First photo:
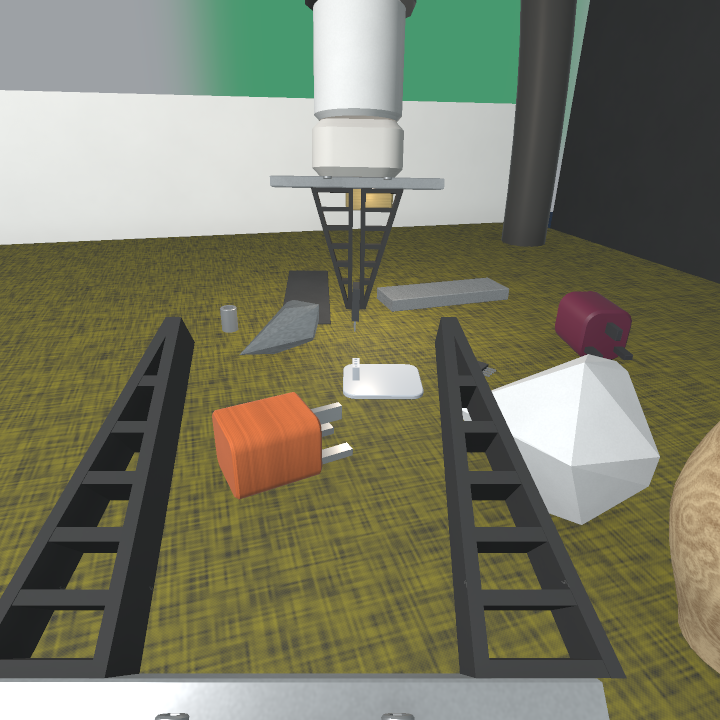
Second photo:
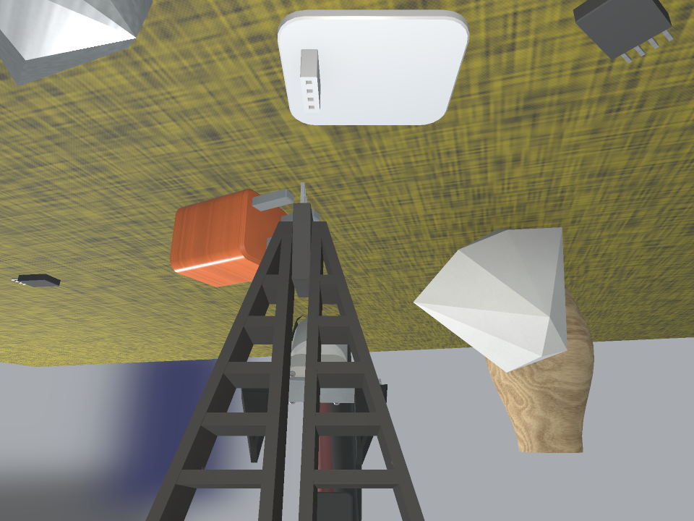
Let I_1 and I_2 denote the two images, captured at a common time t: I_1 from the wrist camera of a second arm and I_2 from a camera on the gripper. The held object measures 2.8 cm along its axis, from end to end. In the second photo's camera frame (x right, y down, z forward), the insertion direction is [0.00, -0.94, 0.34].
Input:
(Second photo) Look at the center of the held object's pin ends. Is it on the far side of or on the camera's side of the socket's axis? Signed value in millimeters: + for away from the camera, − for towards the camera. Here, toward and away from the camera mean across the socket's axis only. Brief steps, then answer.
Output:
The second photo: tip at (304,193), socket at (310,95)
The first photo: tip at (354,328), socket at (356,362)
Let g be the gap along the axis, d the offset away from the second photo's camera, and s the offset to the right in the second photo
s ≈ -0.8 mm
In the second photo it looks 25.6 mm out along the axis: 0.78 g + 0.63 d = 25.6
In the first photo it looks 21.9 mm out along the axis: 0.9 g - 0.44 d - 0.04 s = 21.9
Solving: g = 27.5 mm, d = 6.6 mm
Answer: 6.6
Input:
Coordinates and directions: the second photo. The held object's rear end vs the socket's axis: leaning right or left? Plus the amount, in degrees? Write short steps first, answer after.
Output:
Tip at (304,193)
20 mm back along its center line: (303,260)
If it were straight, that would be at (302,260)
The difference has a component of 1.8 px right
At about 3.82 px/mm, that's 1.8 / 3.82 = 0.5 mm
Its rear end leans asin(0.5 / 20) = 1° that way, so its tip points left
Answer: right, 1°
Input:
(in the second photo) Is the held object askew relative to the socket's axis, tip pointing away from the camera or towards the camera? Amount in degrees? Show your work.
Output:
If it were straight, the held object would be seen about 62° from end-on
It's seen about 61° from end-on
Its rear end leans 62 - 61 = 1° towards the camera, so its tip points away from the camera
Answer: away, 1°
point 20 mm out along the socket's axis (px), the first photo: (356,335)
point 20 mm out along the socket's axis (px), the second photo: (308,156)
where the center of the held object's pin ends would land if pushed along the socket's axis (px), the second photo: (307,110)
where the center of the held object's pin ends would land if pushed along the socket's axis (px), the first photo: (353,366)
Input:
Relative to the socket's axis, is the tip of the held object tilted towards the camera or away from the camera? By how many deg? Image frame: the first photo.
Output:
towards, 1°
